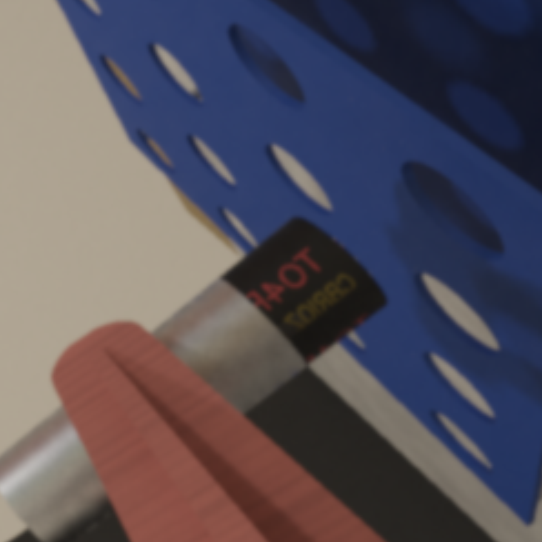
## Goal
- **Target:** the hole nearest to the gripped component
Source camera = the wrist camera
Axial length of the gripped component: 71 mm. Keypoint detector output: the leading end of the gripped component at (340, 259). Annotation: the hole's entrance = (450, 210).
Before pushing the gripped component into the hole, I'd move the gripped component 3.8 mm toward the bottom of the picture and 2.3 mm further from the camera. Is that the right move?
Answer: No. Tilt the gripped component's rear end 3° toward the top of the picture, pivoting on its tip. Then make that move, and push it straight in.
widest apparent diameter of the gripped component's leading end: 129 px
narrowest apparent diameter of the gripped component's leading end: 24 px
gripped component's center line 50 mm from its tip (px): (107, 442)
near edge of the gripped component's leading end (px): (350, 251)
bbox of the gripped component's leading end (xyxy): [294, 214, 389, 304]
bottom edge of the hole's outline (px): (499, 259)
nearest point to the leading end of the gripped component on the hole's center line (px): (353, 277)
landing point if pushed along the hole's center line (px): (437, 190)
